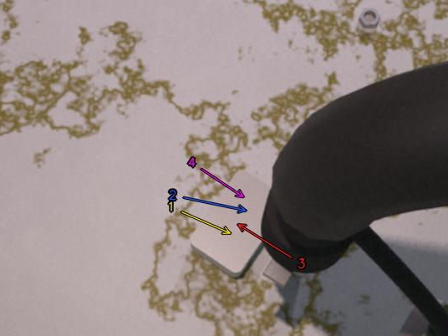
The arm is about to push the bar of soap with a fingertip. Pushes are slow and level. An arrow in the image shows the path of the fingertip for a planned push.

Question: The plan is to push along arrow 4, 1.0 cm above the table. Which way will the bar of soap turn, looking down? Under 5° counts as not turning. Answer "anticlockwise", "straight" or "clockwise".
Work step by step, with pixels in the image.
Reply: The push goes from [201, 169] to [243, 196].
In the image, it goes mostly right.
The center of mass is at [238, 223].
The push's line passes above the center of mass.
Pushing right, above the center of mass, turns it clockwise.
Answer: clockwise
